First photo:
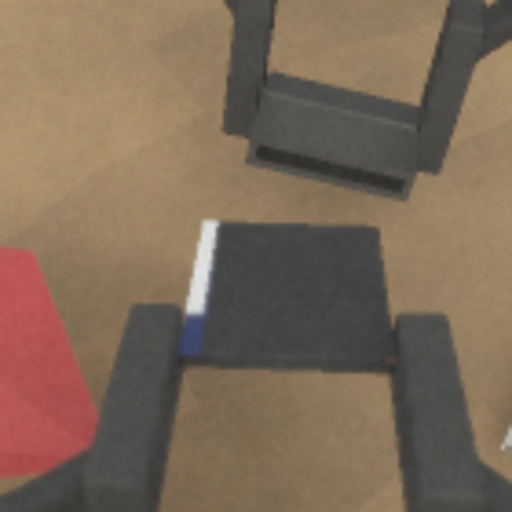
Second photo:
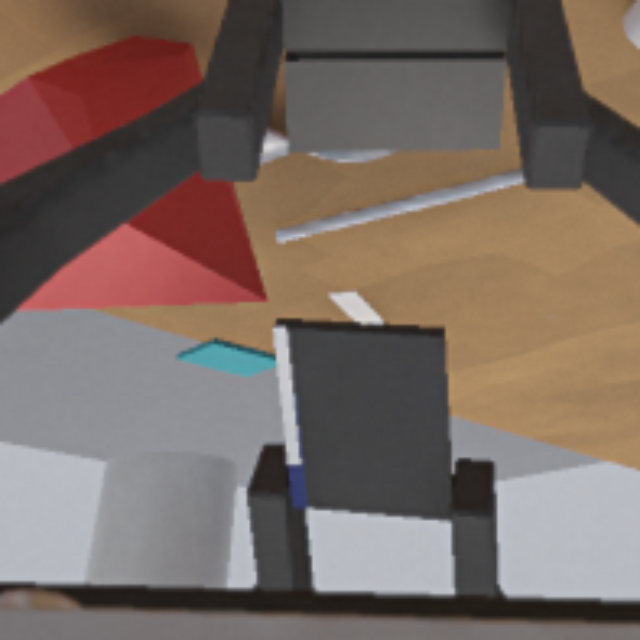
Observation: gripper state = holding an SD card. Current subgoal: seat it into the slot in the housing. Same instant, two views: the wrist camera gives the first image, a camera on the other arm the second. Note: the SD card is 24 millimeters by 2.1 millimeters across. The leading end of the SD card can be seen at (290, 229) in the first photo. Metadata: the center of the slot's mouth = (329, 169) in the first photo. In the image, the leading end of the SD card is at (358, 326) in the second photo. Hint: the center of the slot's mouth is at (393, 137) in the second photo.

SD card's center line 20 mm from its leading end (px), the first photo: (288, 306)
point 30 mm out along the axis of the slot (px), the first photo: (311, 284)
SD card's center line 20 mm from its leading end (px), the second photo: (367, 443)
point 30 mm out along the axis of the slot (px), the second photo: (389, 304)
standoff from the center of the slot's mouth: 27.2 mm
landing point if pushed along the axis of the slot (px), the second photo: (358, 168)
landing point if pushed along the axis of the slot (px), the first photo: (310, 129)
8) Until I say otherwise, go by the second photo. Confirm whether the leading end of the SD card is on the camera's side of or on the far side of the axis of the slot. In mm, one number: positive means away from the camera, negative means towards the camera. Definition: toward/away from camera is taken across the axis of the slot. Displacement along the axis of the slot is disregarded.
-6.4
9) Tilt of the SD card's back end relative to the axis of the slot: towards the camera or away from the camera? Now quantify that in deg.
9.1° towards
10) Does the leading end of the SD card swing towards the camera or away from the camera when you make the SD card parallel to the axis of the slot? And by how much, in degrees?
9.1° towards
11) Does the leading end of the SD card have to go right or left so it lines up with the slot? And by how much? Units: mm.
4.5 mm right
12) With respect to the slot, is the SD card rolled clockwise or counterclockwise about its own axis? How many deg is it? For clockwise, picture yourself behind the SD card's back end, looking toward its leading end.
10.8° counterclockwise
